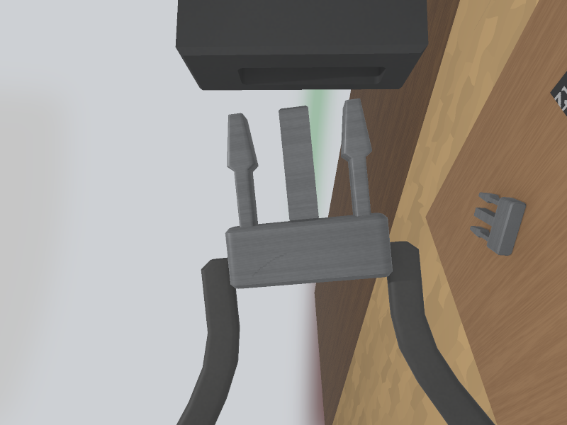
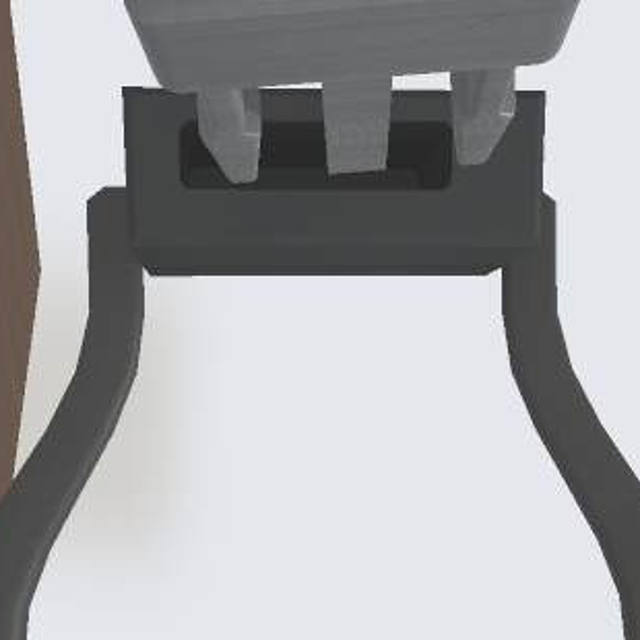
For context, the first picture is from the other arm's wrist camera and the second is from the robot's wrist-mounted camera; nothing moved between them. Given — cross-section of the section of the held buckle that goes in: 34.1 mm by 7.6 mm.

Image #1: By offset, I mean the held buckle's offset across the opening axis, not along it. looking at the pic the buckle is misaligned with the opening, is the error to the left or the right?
to the left

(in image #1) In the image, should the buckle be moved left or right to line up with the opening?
Right

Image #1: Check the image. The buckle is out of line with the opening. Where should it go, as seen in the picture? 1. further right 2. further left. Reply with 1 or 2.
1

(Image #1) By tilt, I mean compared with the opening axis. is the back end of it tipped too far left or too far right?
right

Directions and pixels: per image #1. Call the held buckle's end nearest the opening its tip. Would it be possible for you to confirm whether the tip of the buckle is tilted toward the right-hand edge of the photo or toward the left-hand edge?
It is tilted toward the left-hand edge.

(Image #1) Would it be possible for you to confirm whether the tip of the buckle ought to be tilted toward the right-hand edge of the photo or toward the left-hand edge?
It ought to be tilted toward the right-hand edge.

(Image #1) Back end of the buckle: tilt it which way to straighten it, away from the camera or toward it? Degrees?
Toward the camera, 8°
